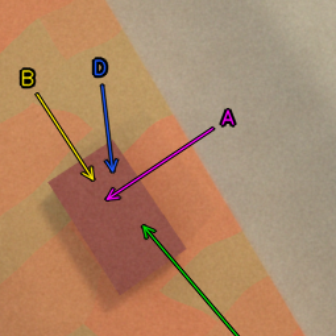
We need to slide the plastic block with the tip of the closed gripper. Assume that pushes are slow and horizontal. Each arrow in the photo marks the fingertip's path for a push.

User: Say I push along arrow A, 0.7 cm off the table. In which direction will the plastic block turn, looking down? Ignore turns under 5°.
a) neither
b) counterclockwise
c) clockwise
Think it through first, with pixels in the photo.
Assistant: The push goes from (212, 128) to (107, 199).
In the photo, it goes mostly left.
The center of mass is at (117, 216).
The push's line passes above the center of mass.
Pushing left, above the center of mass, turns it counterclockwise.
Answer: b
